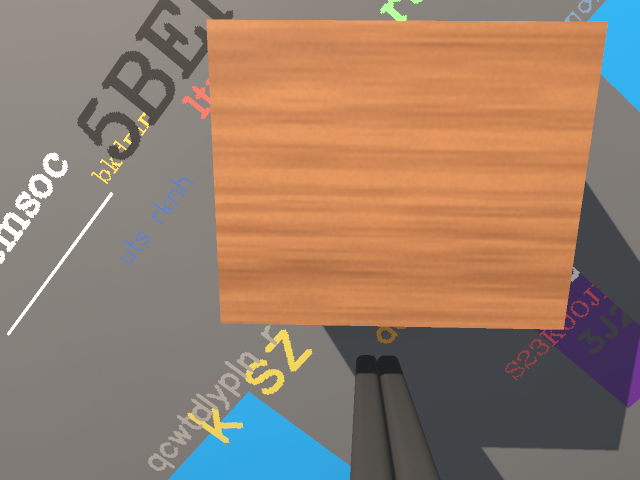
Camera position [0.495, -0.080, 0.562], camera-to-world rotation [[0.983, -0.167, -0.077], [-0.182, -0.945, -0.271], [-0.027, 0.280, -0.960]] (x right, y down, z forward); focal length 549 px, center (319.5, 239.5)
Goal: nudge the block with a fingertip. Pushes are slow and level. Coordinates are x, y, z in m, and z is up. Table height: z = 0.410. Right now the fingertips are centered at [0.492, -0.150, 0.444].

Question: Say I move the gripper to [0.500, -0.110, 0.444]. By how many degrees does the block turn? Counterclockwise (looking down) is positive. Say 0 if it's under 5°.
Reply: 0
